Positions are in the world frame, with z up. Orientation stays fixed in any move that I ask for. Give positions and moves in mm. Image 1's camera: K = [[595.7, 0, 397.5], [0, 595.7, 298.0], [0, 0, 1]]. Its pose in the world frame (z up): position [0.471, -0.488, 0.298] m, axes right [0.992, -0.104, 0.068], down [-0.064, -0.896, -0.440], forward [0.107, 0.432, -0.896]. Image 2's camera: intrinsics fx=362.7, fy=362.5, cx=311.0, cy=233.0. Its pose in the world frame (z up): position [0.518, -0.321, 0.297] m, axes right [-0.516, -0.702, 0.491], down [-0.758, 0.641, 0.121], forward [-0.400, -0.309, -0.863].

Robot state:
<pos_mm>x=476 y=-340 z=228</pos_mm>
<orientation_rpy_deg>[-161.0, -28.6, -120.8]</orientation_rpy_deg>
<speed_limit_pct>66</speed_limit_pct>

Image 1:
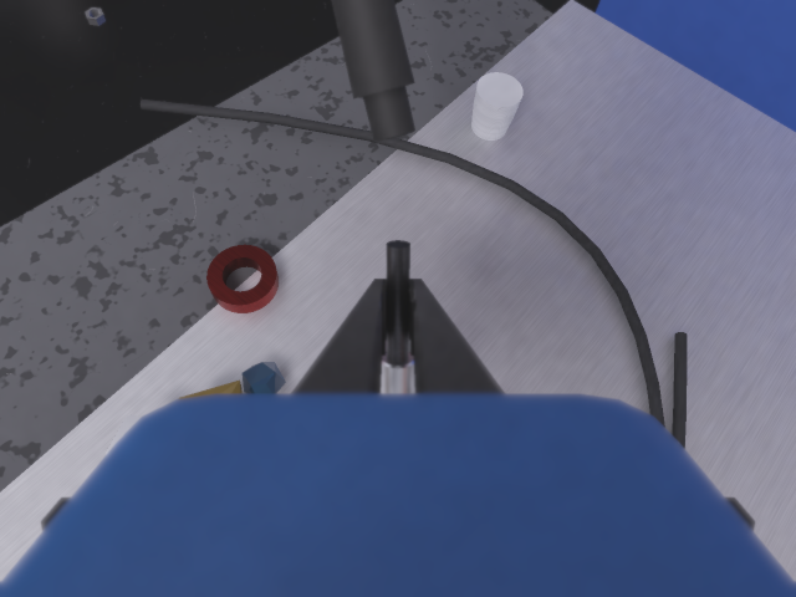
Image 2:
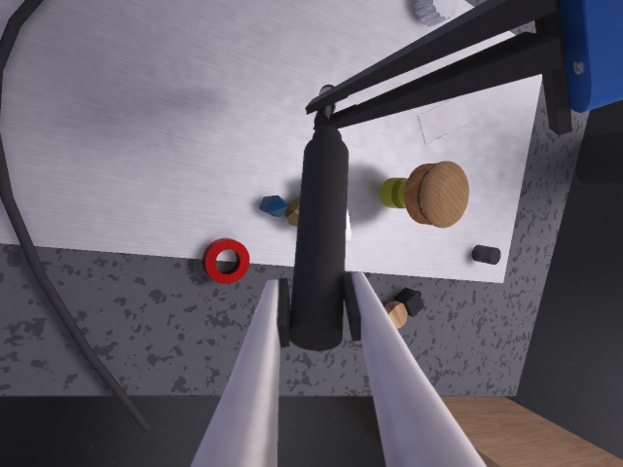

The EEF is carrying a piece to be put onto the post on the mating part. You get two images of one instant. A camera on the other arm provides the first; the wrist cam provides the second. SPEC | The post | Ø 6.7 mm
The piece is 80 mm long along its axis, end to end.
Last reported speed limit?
66%
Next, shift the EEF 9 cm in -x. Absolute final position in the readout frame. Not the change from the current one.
x=386 y=-340 z=228
